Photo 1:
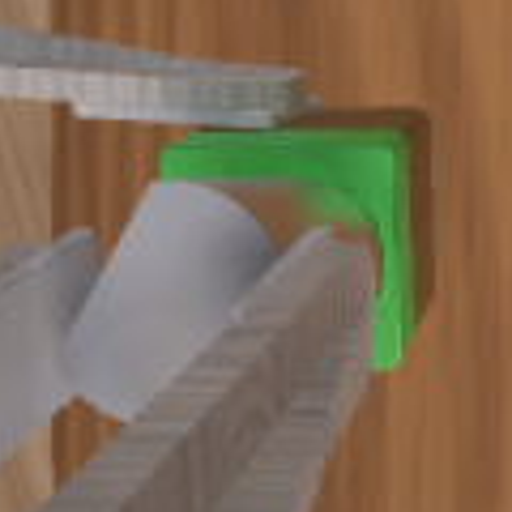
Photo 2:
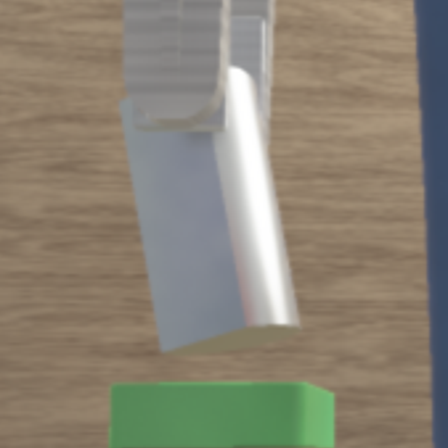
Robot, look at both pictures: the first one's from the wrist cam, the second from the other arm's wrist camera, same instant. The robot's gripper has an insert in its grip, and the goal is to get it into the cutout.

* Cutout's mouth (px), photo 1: (280,259)
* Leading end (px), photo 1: (286,268)
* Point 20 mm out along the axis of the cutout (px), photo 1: (240,298)
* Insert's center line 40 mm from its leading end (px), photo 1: (192,295)
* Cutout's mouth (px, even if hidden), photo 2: (231,389)
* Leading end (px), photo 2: (231,340)
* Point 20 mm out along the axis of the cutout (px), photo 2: (233,281)
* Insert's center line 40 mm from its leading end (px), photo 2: (195,137)
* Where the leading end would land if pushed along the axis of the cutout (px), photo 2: (230,390)
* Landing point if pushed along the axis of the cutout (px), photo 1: (303,251)

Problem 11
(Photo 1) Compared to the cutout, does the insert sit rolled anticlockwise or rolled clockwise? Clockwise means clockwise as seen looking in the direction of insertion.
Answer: Clockwise

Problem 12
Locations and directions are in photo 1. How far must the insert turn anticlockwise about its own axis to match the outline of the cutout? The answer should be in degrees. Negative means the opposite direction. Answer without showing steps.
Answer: 29

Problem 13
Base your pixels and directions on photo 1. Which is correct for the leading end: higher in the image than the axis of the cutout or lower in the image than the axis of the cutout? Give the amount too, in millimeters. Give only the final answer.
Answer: Higher, 1.1 mm

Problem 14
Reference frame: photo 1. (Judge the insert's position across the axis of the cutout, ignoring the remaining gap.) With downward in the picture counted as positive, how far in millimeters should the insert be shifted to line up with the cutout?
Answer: +1.1 mm

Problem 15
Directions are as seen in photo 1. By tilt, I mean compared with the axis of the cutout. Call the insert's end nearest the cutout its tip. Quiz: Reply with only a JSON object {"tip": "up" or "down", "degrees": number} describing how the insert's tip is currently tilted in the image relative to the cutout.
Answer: {"tip": "down", "degrees": 11}

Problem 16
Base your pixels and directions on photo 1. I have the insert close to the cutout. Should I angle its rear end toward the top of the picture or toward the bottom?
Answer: Bottom

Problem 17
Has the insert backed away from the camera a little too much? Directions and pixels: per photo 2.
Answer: Yes

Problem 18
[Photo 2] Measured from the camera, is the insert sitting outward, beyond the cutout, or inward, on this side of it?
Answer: Outward
